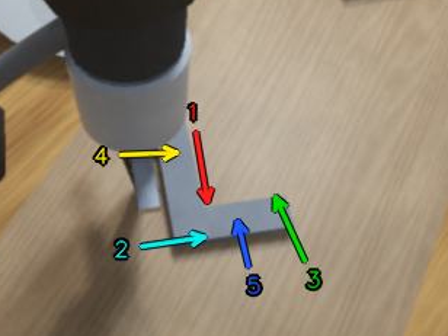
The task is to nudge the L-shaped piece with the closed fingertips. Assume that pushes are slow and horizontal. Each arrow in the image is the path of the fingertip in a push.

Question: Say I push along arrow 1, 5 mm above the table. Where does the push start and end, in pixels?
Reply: From (196, 132) to (207, 201)

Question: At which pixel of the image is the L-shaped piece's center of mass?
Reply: (205, 195)

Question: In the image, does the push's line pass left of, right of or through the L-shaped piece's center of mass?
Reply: Through it

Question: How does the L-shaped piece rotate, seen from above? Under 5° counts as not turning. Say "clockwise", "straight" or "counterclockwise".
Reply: straight
